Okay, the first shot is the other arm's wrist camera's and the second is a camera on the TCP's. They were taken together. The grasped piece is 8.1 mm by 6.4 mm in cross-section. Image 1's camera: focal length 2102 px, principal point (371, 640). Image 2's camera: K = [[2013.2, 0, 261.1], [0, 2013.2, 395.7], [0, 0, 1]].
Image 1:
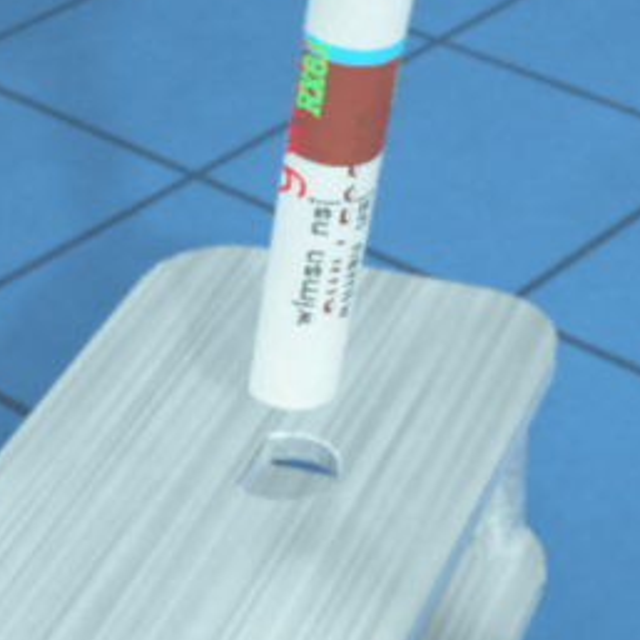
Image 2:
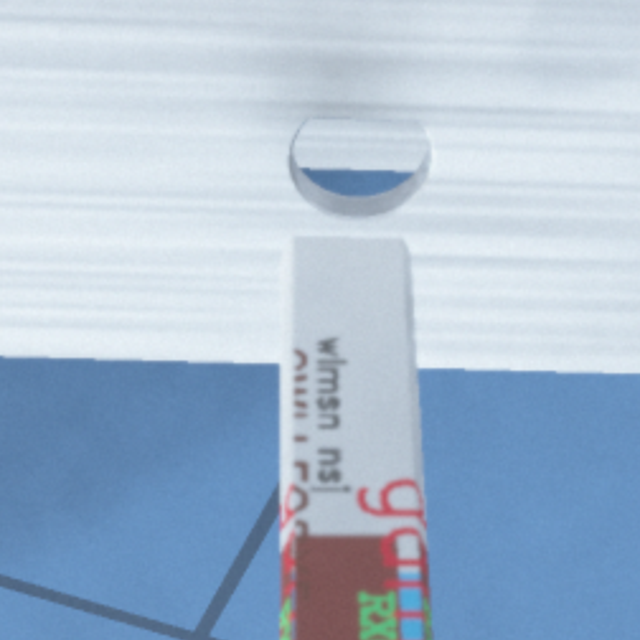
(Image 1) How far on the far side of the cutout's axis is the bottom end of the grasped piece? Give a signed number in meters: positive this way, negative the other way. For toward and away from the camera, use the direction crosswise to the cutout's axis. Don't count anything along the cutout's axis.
-0.0017
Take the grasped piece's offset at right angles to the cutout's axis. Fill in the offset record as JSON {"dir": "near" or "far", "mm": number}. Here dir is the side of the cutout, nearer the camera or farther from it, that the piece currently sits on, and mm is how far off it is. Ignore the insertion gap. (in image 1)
{"dir": "near", "mm": 1.7}
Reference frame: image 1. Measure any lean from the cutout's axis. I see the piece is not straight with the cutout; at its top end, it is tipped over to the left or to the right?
It is tipped to the right.
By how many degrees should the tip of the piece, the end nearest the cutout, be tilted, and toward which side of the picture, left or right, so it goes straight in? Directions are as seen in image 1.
9.8° to the right
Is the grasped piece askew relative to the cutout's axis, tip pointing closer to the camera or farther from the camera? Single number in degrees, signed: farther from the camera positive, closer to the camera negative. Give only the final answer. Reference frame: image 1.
4.5
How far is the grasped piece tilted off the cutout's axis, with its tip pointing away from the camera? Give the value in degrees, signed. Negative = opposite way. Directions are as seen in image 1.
4.5
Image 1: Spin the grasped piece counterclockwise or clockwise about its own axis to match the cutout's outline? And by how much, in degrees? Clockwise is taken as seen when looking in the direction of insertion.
2.4° clockwise
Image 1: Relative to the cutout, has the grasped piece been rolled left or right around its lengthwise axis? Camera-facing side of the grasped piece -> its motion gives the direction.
right
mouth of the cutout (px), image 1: (285, 465)
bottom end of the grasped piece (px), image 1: (288, 379)
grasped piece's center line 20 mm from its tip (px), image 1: (324, 171)
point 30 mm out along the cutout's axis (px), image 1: (269, 146)
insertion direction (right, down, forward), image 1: [0.01, 0.75, 0.66]
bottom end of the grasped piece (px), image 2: (346, 260)
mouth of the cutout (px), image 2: (361, 160)
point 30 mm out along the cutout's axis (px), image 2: (385, 453)
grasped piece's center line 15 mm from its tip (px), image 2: (351, 446)
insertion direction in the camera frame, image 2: [0.00, -0.62, 0.78]
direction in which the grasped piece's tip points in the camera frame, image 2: [0.01, -0.76, 0.65]
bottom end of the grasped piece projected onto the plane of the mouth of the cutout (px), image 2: (340, 174)
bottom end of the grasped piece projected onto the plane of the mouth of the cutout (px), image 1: (292, 477)
